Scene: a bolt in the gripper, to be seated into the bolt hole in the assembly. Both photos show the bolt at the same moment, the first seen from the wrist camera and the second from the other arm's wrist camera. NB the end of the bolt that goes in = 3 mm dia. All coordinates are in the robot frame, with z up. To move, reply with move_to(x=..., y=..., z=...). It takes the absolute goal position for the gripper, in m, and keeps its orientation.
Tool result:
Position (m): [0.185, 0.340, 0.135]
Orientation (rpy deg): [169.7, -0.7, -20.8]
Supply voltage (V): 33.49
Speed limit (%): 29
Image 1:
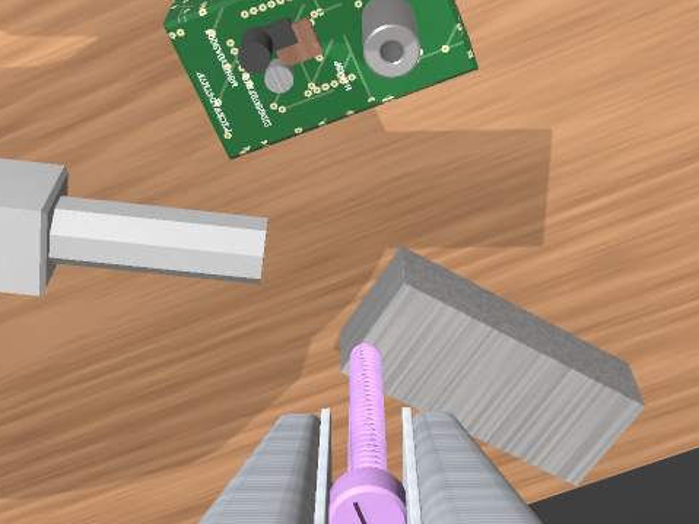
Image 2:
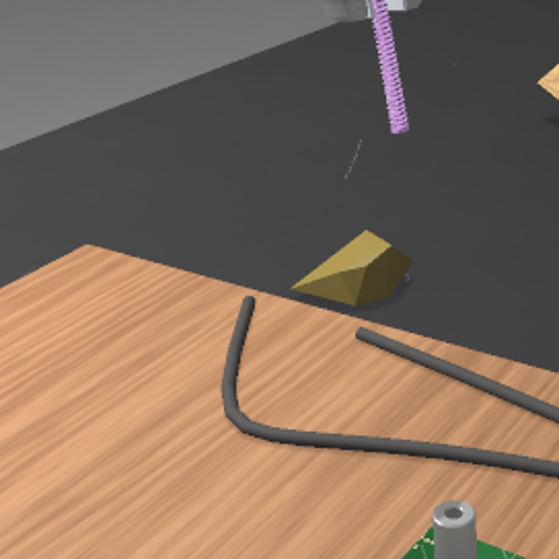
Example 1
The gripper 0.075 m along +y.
move_to(x=0.185, y=0.415, z=0.135)
